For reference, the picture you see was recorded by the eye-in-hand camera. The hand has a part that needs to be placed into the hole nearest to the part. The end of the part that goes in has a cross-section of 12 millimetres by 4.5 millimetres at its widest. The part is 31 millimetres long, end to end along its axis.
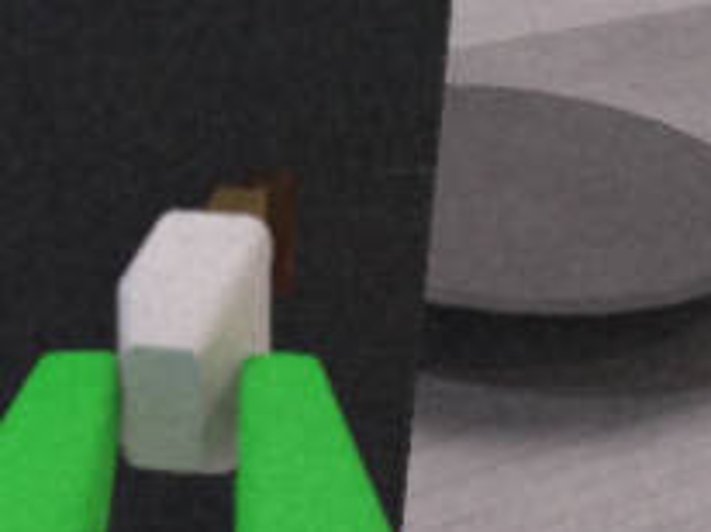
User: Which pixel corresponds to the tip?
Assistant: (241, 250)

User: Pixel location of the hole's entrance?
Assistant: (267, 233)

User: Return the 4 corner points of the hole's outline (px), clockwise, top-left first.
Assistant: (242, 168), (298, 170), (290, 296), (236, 293)

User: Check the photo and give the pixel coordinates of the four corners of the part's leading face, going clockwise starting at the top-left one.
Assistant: (216, 185), (266, 189), (265, 314), (216, 309)

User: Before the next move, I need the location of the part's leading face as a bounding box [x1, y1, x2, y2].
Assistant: [216, 185, 266, 314]

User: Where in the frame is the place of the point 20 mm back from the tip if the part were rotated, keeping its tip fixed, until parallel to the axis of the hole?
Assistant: (238, 358)

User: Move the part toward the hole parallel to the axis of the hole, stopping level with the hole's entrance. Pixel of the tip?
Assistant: (241, 237)

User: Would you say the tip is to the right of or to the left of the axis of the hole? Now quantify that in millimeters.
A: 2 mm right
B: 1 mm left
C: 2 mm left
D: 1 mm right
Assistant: C

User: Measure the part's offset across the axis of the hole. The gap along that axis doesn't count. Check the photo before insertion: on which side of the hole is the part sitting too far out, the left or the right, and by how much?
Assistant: The left, 2 mm

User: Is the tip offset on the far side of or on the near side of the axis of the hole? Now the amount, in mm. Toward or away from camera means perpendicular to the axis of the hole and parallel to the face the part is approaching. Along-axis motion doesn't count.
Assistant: 1 mm to the far side

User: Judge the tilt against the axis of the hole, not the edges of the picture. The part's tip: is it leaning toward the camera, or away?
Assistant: away

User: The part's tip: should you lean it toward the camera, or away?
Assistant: toward

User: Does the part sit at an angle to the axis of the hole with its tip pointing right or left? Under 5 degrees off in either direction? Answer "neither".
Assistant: Right

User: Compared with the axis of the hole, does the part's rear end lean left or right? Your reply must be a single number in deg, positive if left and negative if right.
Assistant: 10
